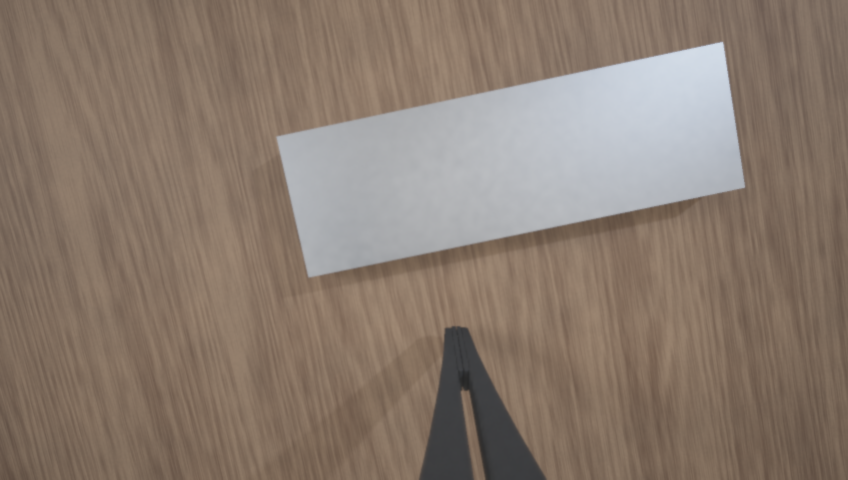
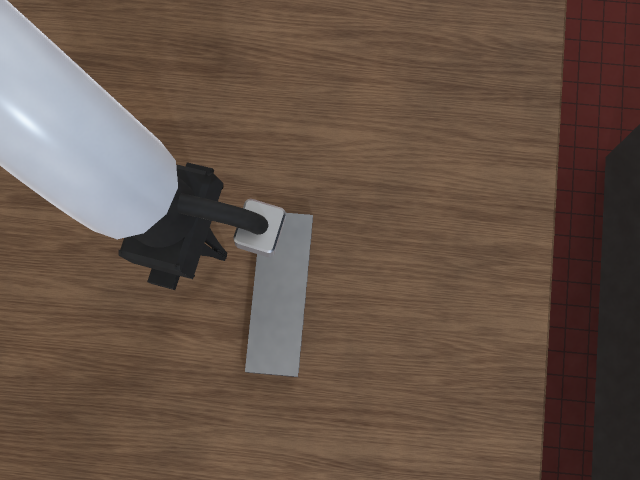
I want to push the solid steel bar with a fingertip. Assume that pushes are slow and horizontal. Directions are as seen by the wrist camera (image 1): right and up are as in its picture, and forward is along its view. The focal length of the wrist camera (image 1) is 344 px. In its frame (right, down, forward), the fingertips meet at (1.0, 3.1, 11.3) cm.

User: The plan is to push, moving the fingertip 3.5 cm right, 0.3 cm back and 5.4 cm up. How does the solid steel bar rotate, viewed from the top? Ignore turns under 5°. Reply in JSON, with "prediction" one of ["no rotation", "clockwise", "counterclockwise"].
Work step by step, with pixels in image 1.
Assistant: The push goes from (455, 334) to (567, 169).
In image 1, it goes mostly up.
The center of mass is at (506, 165).
The push's line passes right of the center of mass.
Pushing up, right of the center of mass, turns it counterclockwise.
Answer: {"prediction": "counterclockwise"}

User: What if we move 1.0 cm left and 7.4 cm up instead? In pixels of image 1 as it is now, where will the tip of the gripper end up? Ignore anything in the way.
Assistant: (424, 107)

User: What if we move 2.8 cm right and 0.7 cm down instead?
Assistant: (540, 354)

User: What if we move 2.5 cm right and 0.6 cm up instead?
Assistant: (530, 315)
